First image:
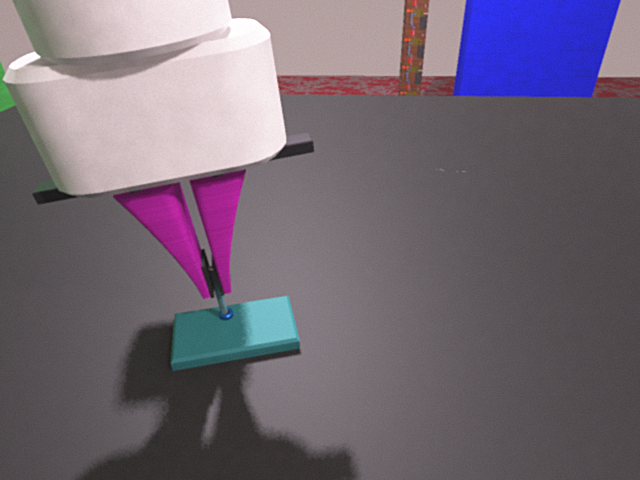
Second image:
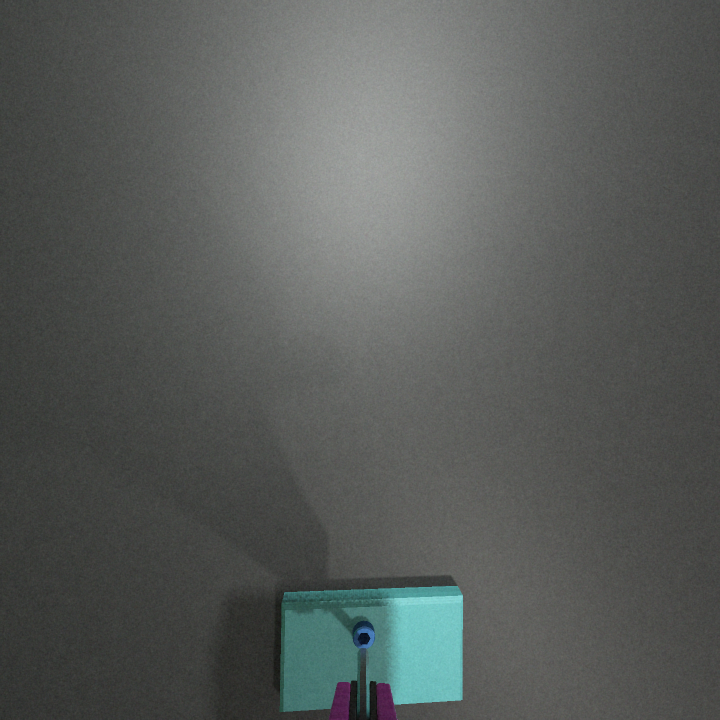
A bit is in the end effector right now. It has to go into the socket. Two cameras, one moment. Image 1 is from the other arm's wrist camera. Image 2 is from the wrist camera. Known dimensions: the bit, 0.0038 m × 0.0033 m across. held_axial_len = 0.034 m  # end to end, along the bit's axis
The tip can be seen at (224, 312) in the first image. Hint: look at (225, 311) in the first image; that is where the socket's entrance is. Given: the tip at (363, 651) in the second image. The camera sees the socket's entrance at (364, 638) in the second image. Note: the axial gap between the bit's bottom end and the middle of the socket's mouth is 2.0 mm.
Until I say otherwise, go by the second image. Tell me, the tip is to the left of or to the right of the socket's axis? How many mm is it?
left, 1 mm
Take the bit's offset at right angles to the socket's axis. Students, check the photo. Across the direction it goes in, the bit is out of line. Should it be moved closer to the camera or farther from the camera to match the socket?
Closer
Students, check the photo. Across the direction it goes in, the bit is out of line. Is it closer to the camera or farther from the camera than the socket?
Farther
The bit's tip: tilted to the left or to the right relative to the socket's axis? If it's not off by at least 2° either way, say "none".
right
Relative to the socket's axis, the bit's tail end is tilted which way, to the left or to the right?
left
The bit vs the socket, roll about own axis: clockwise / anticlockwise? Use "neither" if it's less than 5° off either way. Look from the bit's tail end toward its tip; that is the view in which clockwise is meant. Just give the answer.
neither
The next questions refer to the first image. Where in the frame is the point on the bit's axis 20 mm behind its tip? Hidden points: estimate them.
(216, 286)
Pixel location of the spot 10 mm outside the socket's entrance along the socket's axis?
(223, 298)
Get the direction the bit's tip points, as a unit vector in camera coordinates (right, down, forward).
[0.08, 0.79, 0.60]
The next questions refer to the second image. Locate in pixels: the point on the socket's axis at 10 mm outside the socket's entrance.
(366, 665)
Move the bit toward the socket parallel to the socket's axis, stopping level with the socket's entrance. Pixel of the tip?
(362, 646)
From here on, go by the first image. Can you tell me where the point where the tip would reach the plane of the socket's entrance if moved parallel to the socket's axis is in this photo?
(225, 315)
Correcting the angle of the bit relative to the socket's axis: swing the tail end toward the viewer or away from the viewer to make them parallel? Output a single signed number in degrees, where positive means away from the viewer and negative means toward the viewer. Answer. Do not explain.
3
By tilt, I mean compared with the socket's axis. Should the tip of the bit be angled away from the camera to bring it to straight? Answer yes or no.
no
